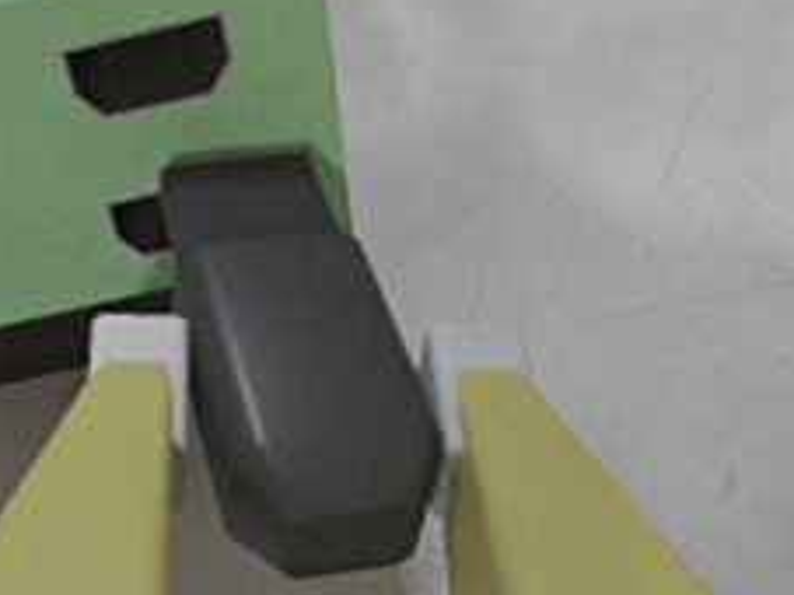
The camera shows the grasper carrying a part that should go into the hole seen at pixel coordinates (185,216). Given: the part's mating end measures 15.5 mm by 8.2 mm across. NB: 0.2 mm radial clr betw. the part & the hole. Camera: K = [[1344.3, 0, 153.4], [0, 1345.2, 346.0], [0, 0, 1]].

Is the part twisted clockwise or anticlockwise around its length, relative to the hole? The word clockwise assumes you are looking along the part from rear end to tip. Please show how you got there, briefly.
Across its tip, its midline runs from (159, 196) to (303, 180)
Matched to the hole, that would run from (160, 207) to (303, 169)
So it's rolled about 11° clockwise
Answer: Clockwise

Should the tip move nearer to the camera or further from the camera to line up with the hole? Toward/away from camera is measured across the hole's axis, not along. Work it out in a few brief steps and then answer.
Tip at (231, 188), hole at (185, 216)
Gap along the axis ≈ 4.7 mm
Pushed straight in, it lands at (224, 160)
Its miss has a component of 45.3 px nearer to the camera
Scale that way ≈ 7.03 px/mm
Offset = 45.3 / 7.03 = 6.4 mm
Answer: Further
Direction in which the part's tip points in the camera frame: [-0.17, -0.70, 0.69]
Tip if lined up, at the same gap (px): (191, 244)
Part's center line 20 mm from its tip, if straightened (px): (266, 321)
